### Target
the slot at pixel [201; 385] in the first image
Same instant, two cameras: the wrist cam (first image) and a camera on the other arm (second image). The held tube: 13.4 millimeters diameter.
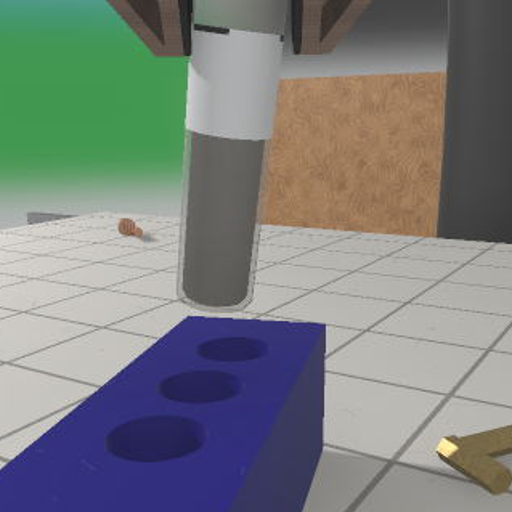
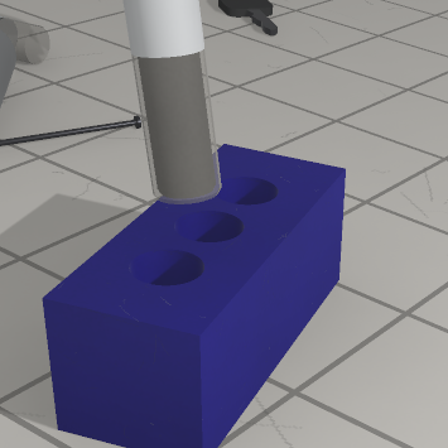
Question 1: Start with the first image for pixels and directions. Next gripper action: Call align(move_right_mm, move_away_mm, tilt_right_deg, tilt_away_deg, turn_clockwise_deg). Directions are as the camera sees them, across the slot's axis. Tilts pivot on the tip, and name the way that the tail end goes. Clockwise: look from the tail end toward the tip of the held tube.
align(-2.9, -10.2, -7, 7, 0)
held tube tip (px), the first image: (214, 299)
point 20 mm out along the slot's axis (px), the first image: (194, 267)
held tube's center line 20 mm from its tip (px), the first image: (224, 183)
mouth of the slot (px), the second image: (209, 226)
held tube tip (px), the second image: (188, 194)
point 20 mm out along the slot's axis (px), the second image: (207, 137)
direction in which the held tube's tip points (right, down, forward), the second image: [0.03, 0.89, 0.46]
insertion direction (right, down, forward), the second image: [-0.09, 0.82, 0.56]
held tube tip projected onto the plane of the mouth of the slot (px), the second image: (189, 248)
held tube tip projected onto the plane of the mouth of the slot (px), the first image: (216, 364)
